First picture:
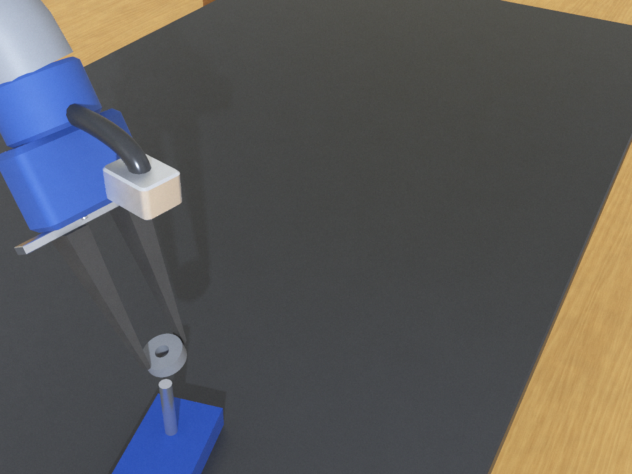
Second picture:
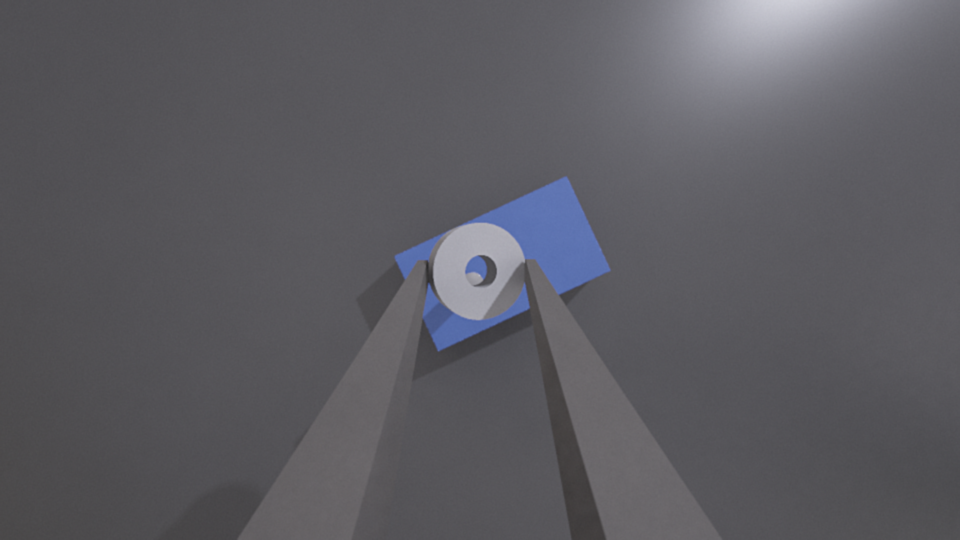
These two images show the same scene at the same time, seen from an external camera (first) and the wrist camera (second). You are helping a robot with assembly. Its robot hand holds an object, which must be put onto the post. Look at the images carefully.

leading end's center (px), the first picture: (166, 359)
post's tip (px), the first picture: (165, 383)
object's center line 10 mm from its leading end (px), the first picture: (162, 351)
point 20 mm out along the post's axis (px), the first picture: (162, 365)
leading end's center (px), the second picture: (471, 270)
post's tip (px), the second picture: (472, 284)
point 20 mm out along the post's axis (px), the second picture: (471, 286)
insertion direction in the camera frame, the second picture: [-0.01, 0.00, 1.00]
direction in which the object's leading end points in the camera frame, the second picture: [-0.30, -0.05, 0.95]
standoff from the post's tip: 30 mm
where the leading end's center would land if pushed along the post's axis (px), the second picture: (472, 270)
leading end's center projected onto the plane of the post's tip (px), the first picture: (170, 388)
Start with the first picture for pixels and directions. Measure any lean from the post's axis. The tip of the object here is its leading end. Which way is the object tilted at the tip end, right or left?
Right
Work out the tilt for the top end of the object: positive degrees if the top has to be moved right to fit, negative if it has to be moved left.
+15°
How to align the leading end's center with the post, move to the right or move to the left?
left
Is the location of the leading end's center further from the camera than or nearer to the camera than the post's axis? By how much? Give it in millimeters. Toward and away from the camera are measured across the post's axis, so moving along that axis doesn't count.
nearer, 5 mm
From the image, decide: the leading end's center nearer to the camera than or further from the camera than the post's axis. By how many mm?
nearer, 5 mm
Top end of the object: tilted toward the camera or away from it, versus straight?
Toward
